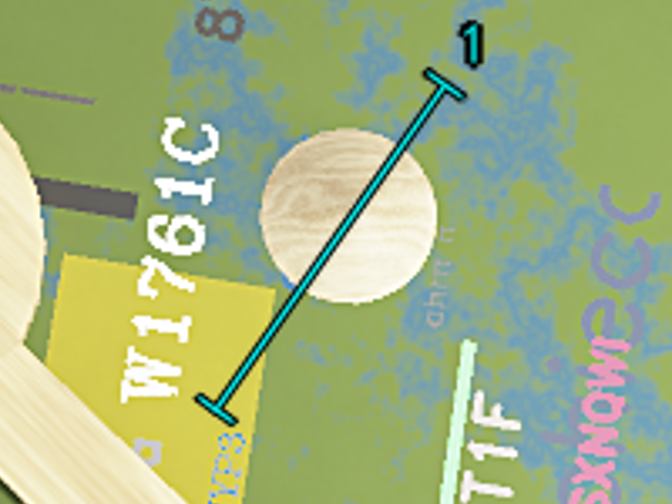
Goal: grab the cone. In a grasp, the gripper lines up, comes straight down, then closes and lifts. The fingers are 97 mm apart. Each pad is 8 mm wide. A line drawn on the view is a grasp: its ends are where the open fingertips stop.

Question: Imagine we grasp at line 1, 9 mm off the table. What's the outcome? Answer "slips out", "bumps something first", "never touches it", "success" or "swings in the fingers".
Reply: slips out
